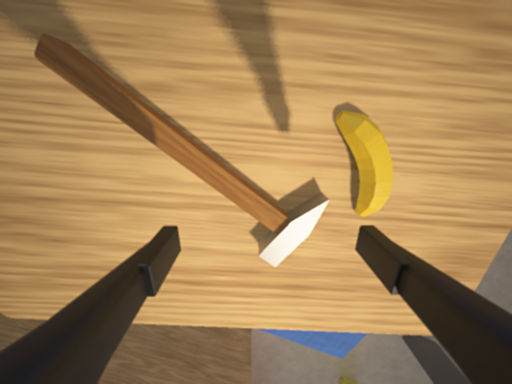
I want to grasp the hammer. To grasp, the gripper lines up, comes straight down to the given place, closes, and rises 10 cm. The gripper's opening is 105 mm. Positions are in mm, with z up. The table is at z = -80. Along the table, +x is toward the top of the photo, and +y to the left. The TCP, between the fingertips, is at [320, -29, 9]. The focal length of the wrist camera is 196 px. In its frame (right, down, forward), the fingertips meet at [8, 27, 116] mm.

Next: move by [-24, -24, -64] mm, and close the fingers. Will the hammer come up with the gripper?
No.
